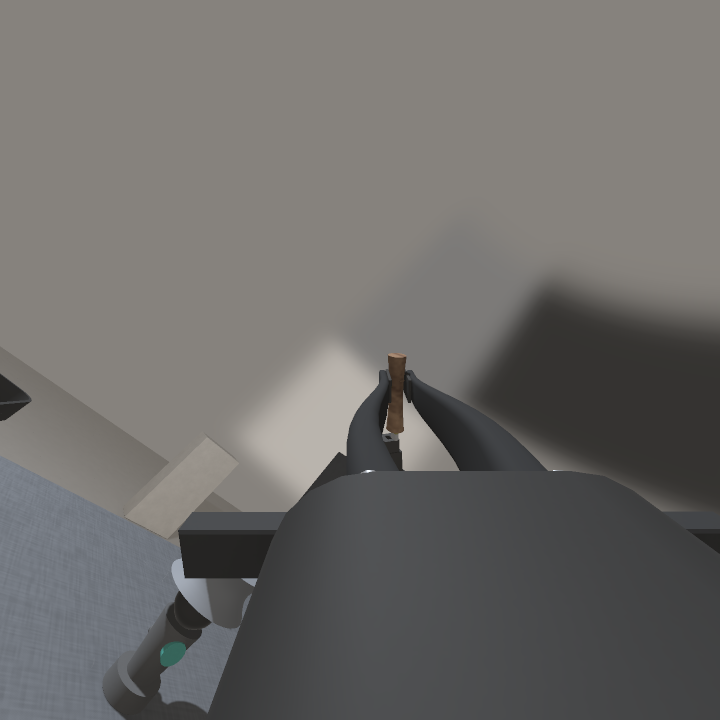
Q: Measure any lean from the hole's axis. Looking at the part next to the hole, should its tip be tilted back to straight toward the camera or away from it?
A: Its tip should be tilted back toward the camera.
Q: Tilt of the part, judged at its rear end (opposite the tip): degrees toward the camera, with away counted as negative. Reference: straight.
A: 5°
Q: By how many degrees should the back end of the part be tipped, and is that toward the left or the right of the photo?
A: 2°, toward the left.
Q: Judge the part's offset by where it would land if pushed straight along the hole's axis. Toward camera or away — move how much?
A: 8 mm away from the camera.
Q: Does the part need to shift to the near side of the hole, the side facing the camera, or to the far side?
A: far
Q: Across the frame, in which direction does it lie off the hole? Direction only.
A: right
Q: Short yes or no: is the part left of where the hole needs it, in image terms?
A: No
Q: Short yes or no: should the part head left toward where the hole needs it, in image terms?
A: Yes
